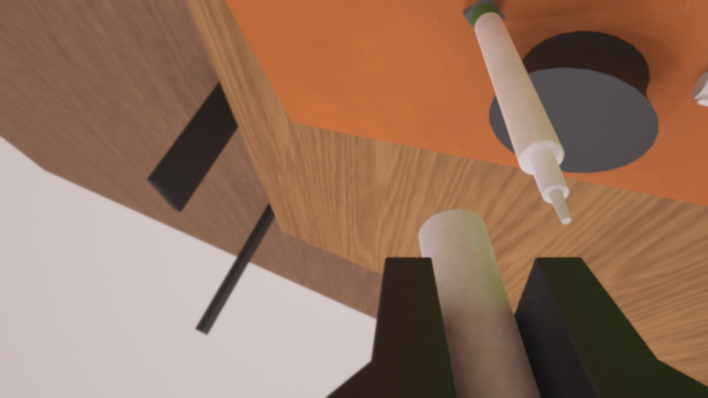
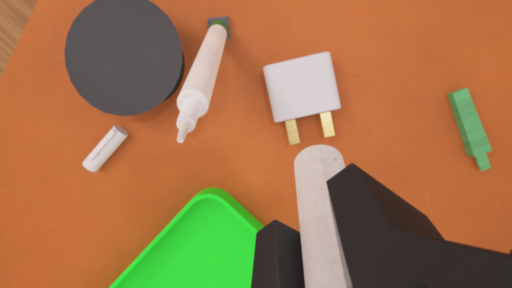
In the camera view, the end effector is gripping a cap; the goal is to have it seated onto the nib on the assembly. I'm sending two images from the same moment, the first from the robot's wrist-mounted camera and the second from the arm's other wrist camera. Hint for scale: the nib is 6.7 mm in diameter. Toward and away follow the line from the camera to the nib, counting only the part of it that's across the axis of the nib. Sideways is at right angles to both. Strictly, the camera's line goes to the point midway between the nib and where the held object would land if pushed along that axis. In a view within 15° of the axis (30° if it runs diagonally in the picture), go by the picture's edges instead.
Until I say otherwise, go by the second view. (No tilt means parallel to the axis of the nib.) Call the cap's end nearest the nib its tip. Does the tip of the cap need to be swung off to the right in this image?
No.

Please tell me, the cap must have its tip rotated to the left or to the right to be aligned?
To the left.

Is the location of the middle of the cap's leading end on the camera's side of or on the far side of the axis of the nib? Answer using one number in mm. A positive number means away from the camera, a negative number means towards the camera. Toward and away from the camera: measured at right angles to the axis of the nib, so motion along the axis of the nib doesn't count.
-14.2

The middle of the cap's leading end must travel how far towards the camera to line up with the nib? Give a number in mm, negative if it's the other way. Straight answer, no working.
-14.2

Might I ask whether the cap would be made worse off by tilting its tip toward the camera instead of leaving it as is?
Yes

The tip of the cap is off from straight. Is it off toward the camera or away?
toward
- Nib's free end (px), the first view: (566, 220)
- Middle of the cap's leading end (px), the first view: (451, 232)
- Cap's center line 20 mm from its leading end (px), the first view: (478, 347)
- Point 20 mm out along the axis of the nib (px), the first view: (595, 292)
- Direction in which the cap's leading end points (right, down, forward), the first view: [0.00, -0.66, 0.75]
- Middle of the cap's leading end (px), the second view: (318, 162)
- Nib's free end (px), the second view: (180, 140)
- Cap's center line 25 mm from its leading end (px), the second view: (337, 270)
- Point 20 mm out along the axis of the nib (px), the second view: (164, 184)
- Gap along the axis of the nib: 26.0 mm
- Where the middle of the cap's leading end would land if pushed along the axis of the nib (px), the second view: (302, 107)
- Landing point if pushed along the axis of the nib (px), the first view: (440, 139)

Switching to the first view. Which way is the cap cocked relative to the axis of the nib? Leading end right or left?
Left

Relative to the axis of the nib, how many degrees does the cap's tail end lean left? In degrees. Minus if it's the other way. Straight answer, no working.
-4
